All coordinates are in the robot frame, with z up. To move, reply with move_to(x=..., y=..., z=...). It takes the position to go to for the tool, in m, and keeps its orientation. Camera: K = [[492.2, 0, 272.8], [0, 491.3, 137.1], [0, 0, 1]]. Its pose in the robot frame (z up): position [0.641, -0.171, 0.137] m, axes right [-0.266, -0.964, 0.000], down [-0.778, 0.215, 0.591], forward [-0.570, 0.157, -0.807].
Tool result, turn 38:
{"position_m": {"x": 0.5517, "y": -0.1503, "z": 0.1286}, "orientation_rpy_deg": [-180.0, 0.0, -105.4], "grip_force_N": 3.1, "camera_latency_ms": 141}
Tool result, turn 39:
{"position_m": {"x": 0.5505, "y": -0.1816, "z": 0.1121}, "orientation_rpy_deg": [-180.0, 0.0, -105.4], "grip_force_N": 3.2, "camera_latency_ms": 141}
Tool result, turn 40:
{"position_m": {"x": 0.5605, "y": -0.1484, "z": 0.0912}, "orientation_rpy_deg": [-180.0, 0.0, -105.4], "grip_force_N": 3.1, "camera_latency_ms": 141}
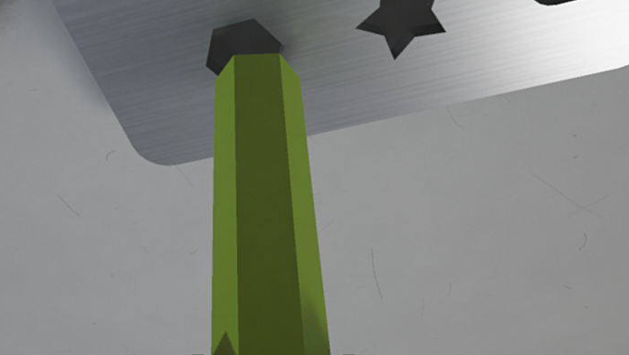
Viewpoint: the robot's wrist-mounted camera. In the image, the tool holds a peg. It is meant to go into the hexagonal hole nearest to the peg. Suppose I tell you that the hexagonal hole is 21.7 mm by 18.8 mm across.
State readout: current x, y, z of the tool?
{"x": 0.5605, "y": -0.1484, "z": 0.0912}

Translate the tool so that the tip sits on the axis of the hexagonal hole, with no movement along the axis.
move_to(x=0.5634, y=-0.1455, z=0.0912)

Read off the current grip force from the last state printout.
3.1 N

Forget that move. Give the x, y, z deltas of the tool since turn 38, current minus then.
{"x": 0.0088, "y": 0.0019, "z": -0.0374}
